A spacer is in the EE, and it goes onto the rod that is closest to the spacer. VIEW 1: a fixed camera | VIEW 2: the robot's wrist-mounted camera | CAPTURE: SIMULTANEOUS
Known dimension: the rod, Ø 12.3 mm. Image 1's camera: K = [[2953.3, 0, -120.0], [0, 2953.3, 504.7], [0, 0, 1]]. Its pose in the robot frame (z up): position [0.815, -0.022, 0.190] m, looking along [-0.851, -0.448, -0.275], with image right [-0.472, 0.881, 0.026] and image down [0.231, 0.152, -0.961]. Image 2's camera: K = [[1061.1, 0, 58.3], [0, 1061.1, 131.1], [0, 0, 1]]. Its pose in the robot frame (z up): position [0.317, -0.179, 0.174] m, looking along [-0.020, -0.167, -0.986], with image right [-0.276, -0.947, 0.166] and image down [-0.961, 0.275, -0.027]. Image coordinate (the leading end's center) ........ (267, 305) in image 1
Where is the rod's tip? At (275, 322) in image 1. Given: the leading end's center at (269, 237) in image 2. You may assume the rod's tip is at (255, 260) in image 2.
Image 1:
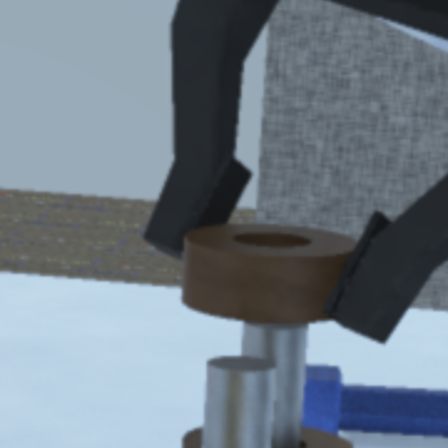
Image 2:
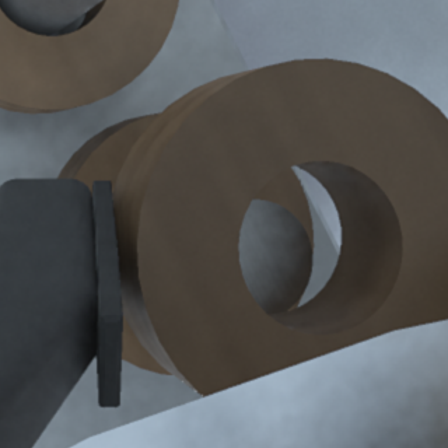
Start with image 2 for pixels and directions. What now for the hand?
Move the spacer 2.6 mm down in the image. Then slide it straight on.
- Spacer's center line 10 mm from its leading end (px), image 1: (271, 253)
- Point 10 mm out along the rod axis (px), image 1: (278, 270)
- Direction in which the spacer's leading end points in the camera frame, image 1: [-0.03, 0.96, 0.28]
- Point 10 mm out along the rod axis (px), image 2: (293, 270)
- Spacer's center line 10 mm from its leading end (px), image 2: (310, 245)
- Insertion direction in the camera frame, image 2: [-0.17, 0.03, 0.99]
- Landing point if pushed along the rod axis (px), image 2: (256, 234)
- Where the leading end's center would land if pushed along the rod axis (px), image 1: (266, 324)
